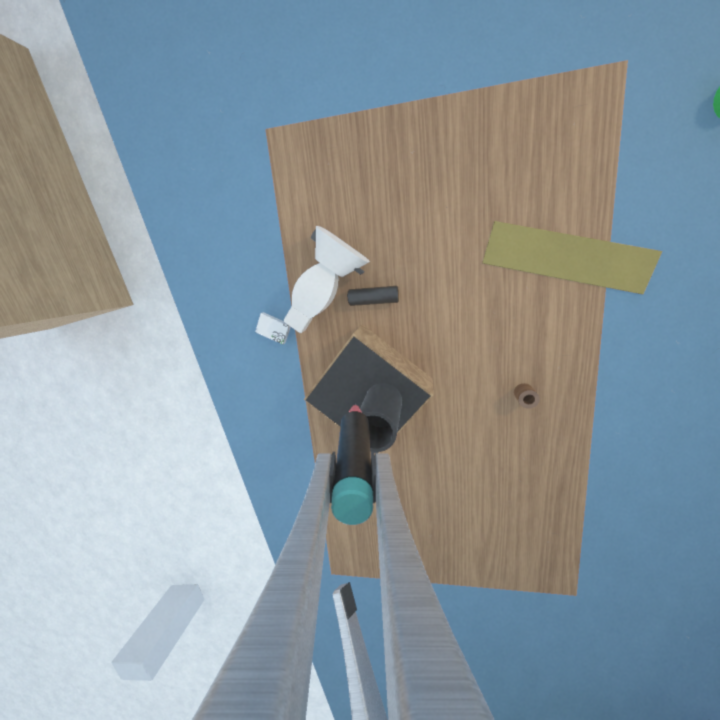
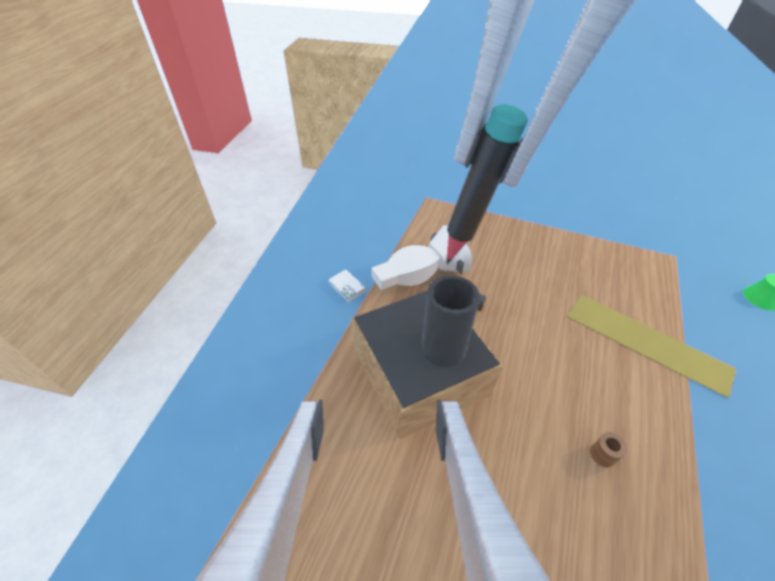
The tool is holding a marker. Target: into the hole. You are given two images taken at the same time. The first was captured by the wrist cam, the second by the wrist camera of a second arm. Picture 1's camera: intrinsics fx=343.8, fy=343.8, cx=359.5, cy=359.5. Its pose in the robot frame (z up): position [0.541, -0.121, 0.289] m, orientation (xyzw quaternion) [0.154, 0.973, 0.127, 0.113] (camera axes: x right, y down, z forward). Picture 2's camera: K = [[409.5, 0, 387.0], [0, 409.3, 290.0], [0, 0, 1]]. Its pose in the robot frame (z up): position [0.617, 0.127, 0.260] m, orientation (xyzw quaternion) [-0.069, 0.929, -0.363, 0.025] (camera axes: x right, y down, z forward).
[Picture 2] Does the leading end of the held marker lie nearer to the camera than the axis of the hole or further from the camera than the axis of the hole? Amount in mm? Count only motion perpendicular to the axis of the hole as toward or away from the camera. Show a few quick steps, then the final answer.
Picture 2: leading end at (447,263), hole at (453,293)
Picture 1: leading end at (355,404), hole at (374,432)
Let g be the gap along the axis, d the offset away from picture 2's camera, and s the offset to the right in picture 2
s ≈ -6.4 mm
In picture 2 it looks 16.5 mm out along the axis: 0.68 g + 0.73 d + 0.01 s = 16.5
In picture 1 it looks -13.0 mm out along the axis: 0.49 g - 0.76 d - 0.43 s = -13.0
Solving: g = 1.2 mm, d = 21.5 mm
Answer: 21.5 mm further
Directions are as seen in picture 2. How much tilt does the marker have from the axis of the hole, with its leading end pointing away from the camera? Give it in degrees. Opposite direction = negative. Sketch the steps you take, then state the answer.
If it were straight, the marker would be seen about 47° from end-on
It's seen about 45° from end-on
Its tail end leans 47 - 45 = 2° nearer to the camera, so its leading end points further from the camera
Answer: 2
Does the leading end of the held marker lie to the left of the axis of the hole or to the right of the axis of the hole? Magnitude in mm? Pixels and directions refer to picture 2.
6.4 mm left
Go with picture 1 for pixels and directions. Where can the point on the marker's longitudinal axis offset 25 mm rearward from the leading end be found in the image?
(354,423)
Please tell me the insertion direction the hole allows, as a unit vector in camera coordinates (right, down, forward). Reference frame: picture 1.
[0.18, -0.28, 0.94]
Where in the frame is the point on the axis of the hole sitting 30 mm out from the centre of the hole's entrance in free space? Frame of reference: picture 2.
(461,252)
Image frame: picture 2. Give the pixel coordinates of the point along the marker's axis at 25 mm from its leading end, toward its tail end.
(460,233)
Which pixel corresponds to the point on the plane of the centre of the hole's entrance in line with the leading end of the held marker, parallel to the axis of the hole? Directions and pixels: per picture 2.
(447,265)
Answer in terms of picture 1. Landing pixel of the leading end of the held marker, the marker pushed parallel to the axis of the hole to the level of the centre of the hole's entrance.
(355,403)
